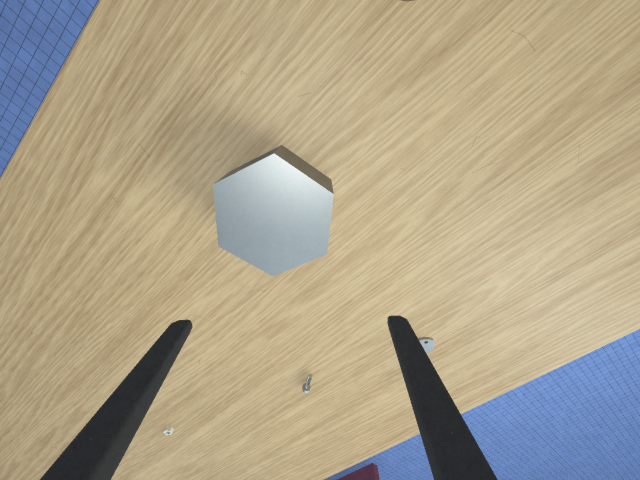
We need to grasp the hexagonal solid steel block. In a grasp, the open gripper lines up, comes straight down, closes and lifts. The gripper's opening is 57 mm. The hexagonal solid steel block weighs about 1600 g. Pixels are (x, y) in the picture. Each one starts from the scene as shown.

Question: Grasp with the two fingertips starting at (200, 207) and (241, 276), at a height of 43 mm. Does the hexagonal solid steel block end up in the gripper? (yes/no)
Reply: no

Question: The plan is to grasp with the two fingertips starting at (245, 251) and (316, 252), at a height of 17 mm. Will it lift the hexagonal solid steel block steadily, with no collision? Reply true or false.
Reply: false
